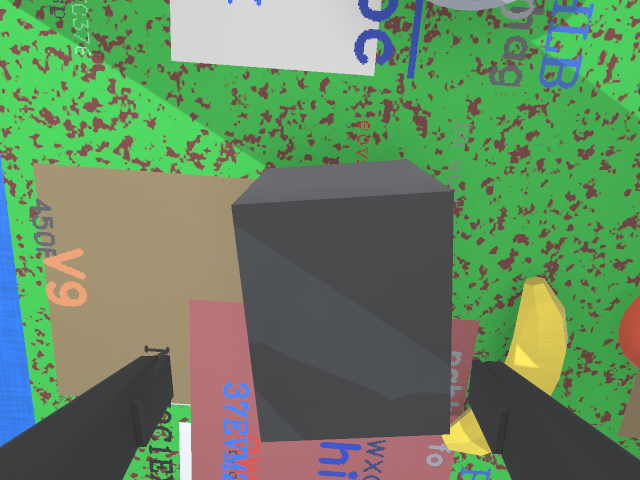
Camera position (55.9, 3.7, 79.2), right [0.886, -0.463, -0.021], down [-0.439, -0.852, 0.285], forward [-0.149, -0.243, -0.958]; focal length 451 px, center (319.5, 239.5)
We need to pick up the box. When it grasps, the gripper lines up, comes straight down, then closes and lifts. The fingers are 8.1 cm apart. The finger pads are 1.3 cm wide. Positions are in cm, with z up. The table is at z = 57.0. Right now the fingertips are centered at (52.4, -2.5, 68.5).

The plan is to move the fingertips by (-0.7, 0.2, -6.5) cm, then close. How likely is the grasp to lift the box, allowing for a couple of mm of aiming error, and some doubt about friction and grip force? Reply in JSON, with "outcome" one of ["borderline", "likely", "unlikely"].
{"outcome": "unlikely"}
